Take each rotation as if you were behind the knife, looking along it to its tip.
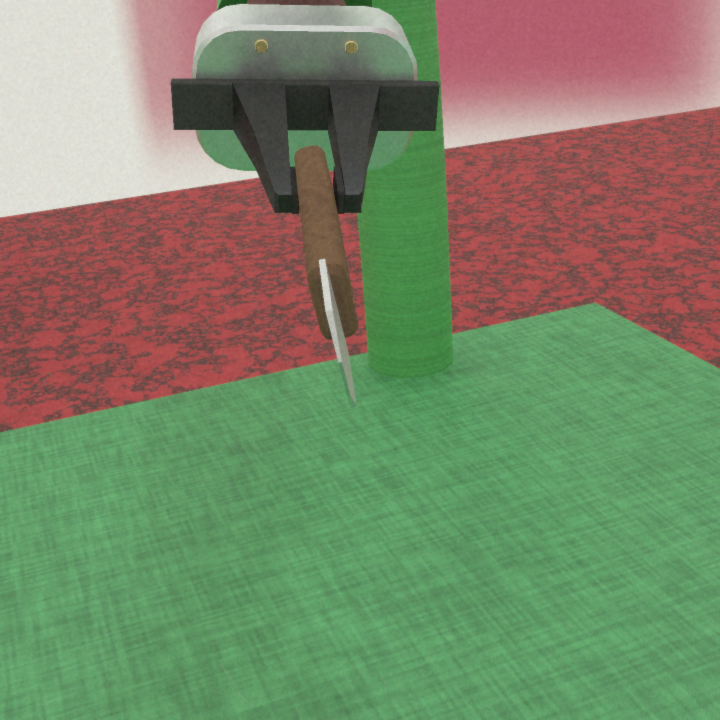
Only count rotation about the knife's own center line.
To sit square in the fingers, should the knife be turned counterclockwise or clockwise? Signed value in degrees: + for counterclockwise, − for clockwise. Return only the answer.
13.7
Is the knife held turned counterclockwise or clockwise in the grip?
Clockwise
